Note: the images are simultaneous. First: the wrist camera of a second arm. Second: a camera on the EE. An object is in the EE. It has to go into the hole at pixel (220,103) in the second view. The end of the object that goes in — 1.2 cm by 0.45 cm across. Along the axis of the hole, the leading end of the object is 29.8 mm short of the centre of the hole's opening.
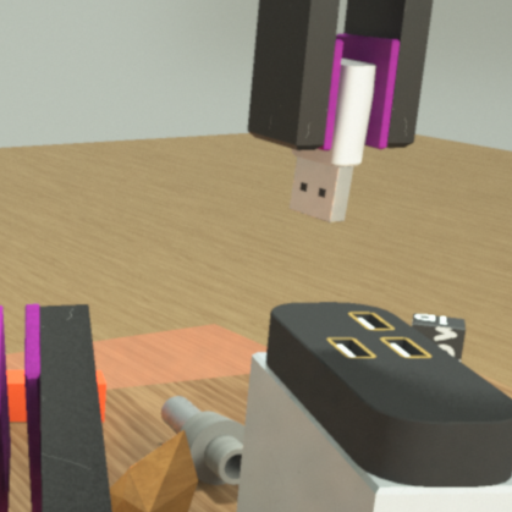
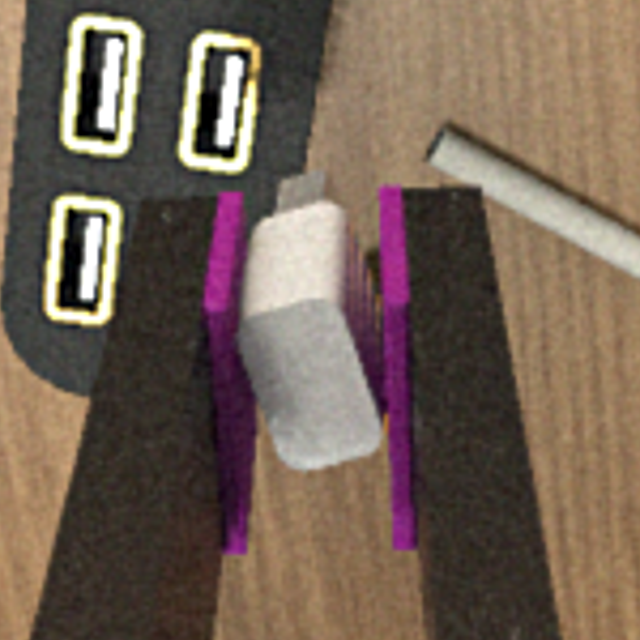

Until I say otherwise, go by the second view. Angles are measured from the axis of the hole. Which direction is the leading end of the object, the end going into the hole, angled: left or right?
right
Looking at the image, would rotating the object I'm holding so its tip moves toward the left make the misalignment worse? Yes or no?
No
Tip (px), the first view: x=316, y=215
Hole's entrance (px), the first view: x=350, y=347
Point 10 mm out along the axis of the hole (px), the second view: x=214, y=137
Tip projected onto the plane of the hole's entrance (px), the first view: x=301, y=347
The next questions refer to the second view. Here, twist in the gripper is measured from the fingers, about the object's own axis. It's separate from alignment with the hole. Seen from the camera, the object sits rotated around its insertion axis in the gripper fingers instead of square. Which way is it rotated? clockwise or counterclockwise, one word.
counterclockwise
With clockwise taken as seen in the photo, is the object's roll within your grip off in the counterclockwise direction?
Yes
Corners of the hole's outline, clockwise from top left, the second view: x=203, y=42, x=253, y=49, x=237, y=163, x=189, y=156
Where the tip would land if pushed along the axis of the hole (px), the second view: x=326, y=120
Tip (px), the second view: x=324, y=234
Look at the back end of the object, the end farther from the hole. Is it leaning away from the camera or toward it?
Toward it
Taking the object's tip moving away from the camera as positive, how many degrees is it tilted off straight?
3°
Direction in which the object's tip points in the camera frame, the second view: [0.07, -0.36, 0.93]
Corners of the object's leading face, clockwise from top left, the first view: x=288, y=209, x=303, y=207, x=344, y=221, x=329, y=223
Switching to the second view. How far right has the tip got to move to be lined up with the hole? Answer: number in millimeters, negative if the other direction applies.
-11
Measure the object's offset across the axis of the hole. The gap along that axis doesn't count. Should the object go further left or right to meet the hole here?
left
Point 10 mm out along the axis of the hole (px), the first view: x=356, y=304
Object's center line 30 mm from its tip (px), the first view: x=339, y=72
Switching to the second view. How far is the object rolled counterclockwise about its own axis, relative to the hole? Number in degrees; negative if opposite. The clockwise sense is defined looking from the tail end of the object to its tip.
27
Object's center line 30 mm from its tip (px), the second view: x=311, y=373
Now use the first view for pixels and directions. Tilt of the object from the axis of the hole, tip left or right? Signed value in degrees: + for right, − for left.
-3
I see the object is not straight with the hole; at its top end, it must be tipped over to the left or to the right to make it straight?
It must be tipped to the left.
